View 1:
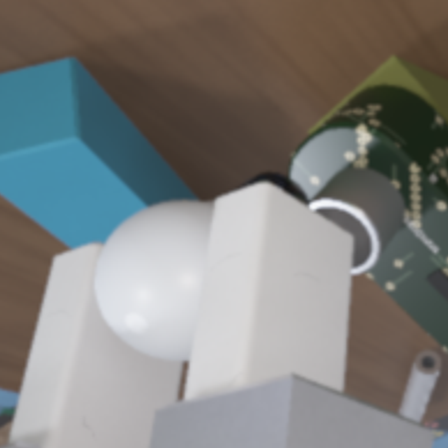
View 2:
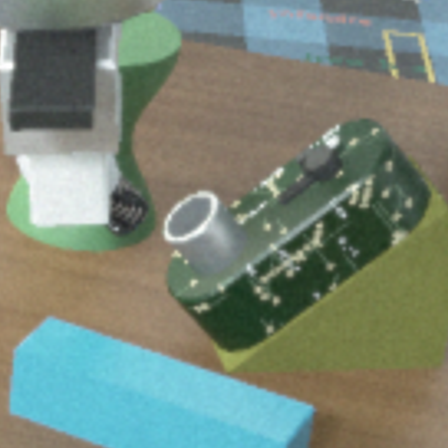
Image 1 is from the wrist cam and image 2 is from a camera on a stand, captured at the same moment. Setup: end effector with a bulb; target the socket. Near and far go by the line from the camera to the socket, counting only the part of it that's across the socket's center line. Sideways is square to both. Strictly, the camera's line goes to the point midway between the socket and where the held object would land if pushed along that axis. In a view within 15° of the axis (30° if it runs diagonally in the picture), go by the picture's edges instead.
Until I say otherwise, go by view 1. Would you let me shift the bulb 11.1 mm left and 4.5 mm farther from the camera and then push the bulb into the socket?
No. That move goes the wrong way. Tilt the bulb's tail end 3° right and 2° farther from the camera, pivoting on its leading end. Shift the bulb 11.1 mm right and 4.5 mm farther from the camera. Then guide it straight in.
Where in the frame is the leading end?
(279, 202)
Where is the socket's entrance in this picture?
(337, 238)
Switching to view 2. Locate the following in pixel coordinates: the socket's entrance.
(189, 216)
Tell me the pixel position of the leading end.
(131, 218)
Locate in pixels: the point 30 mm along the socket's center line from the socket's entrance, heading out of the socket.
(118, 136)
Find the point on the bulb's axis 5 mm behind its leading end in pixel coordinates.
(118, 205)
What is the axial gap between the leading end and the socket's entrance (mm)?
7.6 mm
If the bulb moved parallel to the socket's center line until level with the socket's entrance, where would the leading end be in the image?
(149, 238)
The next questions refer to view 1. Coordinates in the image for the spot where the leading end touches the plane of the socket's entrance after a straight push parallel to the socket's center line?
(300, 182)
